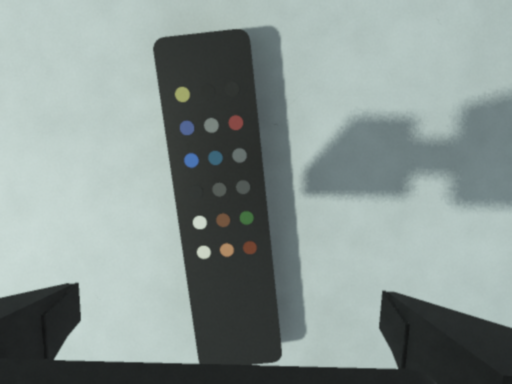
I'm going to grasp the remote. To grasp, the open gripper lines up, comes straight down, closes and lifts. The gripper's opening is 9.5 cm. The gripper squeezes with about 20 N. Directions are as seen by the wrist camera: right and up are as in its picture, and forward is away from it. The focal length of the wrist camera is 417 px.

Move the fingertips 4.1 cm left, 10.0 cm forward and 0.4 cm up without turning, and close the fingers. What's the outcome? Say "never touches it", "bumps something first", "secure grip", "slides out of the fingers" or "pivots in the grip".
bumps something first
